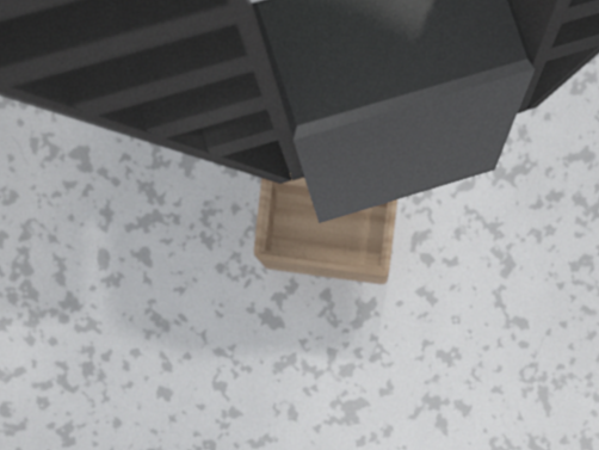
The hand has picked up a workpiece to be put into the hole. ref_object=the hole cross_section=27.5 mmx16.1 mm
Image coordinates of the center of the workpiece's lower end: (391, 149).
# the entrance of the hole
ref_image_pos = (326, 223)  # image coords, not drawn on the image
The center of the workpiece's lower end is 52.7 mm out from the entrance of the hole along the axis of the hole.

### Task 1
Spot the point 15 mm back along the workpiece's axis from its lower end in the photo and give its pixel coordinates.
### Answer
(392, 85)
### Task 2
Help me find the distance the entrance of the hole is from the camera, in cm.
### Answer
14.4 cm
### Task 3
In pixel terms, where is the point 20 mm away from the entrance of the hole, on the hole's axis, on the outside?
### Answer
(318, 195)
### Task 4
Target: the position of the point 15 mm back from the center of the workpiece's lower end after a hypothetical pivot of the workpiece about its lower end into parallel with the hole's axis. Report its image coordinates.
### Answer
(395, 98)
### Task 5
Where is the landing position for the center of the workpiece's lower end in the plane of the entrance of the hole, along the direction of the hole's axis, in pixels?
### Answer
(383, 240)
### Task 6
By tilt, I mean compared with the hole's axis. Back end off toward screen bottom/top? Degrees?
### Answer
Toward screen top, 6°
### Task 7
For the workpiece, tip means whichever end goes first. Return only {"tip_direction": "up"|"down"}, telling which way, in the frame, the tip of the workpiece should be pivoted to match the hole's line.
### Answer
{"tip_direction": "up"}
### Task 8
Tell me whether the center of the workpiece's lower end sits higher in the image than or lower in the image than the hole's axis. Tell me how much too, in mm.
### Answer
3.8 mm lower
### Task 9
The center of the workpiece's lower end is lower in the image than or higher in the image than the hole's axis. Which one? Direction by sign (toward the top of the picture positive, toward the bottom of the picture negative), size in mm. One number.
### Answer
-3.8
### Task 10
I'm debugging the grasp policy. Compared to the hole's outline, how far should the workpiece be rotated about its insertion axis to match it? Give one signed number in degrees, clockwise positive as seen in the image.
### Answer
25°
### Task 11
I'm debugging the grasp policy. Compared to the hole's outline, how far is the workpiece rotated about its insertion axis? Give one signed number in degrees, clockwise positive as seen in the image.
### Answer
-25°
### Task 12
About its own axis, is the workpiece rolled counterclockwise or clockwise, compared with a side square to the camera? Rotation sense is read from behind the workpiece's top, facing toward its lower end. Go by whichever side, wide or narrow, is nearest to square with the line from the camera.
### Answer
counterclockwise
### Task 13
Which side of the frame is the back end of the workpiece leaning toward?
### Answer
Left
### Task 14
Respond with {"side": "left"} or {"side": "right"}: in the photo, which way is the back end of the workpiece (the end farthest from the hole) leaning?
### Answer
{"side": "left"}
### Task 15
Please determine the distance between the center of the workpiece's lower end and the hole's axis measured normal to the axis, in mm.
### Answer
13.9
